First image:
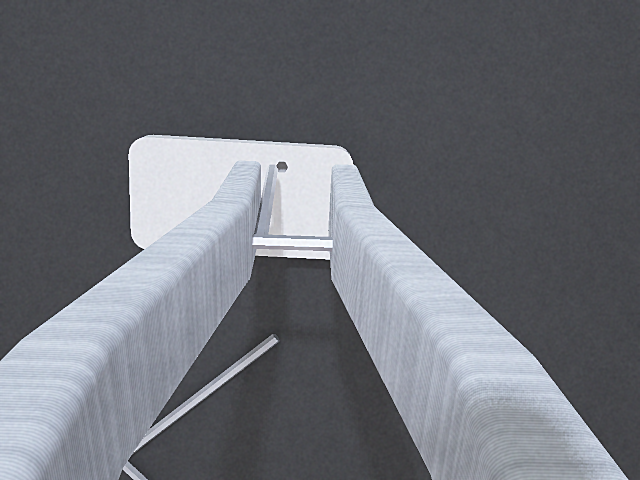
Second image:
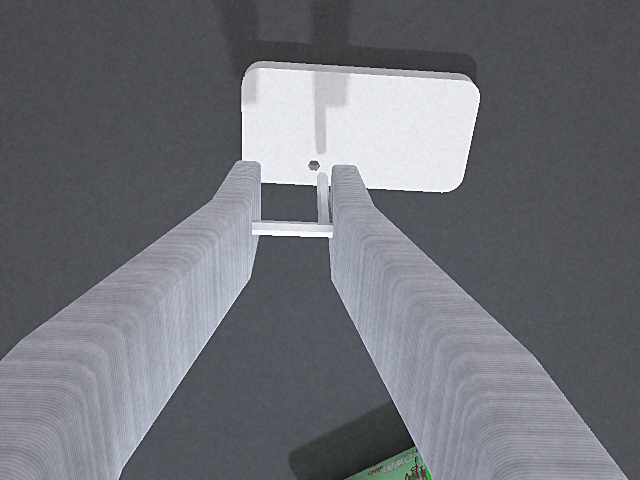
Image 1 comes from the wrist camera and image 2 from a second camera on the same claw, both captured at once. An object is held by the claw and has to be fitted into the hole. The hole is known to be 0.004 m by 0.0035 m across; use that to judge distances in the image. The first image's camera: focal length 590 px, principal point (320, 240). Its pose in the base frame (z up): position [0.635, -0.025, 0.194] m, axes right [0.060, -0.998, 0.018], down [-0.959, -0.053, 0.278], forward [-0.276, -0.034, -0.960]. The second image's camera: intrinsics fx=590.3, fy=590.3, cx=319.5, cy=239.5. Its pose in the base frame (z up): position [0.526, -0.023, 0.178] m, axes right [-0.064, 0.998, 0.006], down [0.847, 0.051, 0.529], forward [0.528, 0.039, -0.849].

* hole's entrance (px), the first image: (281, 167)
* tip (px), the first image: (272, 168)
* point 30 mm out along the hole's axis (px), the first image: (277, 184)
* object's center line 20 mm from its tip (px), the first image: (268, 194)
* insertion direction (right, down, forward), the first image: [-0.02, -0.28, 0.96]
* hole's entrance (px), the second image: (313, 165)
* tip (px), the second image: (322, 176)
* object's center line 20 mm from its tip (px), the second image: (323, 195)
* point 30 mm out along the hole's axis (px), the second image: (313, 211)
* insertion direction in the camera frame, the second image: [-0.01, -0.53, 0.85]
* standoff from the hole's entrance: 6.8 mm
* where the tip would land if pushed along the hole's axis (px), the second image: (322, 167)
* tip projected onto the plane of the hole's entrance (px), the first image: (273, 165)
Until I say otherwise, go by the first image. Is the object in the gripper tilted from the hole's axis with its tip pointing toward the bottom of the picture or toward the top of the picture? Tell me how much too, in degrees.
11° up
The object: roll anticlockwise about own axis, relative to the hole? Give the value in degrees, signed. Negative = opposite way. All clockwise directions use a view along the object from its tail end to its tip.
1
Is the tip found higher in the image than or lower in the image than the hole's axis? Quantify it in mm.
0.6 mm higher
